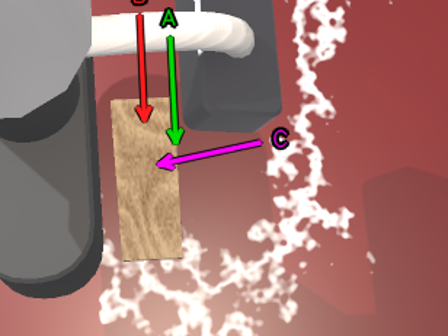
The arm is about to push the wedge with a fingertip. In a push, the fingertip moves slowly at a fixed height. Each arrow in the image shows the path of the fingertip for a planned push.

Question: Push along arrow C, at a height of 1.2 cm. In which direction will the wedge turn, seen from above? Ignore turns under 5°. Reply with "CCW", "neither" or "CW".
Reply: neither
